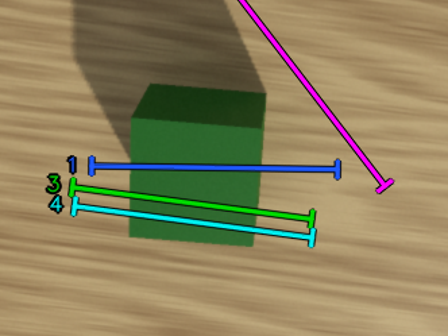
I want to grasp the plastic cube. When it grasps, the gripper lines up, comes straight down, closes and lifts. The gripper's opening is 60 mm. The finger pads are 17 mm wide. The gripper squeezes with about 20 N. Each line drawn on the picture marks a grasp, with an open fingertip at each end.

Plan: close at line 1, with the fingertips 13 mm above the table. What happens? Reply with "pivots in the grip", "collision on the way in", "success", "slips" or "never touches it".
success
